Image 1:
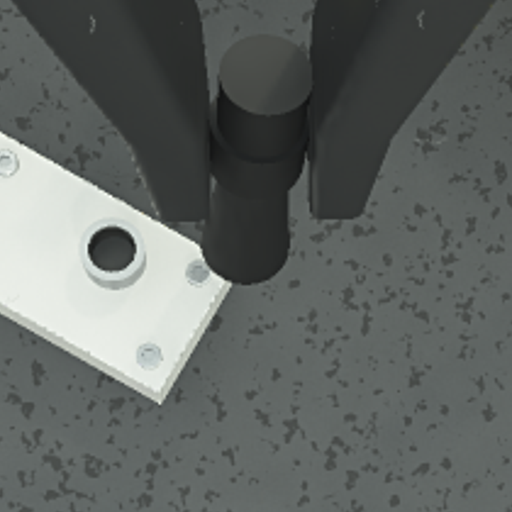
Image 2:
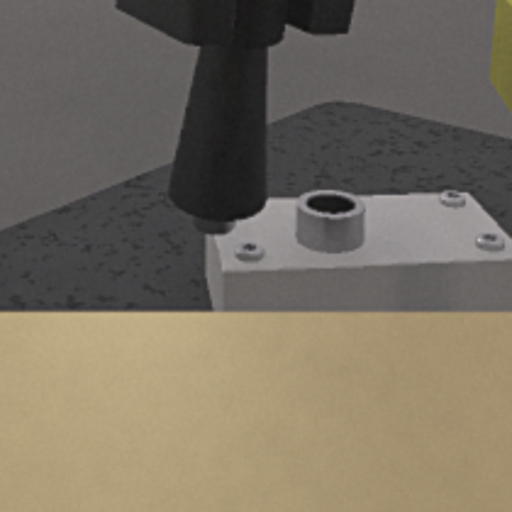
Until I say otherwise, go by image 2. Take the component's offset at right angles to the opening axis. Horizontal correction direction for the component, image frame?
right
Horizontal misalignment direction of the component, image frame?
left
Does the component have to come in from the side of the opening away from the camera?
No
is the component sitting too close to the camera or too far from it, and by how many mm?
too close to the camera, 15 mm
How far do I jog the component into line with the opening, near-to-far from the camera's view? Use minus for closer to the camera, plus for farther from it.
+15 mm
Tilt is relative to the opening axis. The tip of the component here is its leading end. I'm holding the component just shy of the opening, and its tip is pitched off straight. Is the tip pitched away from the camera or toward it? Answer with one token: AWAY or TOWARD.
AWAY
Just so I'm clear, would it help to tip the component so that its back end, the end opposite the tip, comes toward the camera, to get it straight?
No
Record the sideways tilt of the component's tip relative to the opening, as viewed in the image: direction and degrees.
Left, 6°
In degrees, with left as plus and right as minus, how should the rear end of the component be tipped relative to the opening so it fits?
+6°
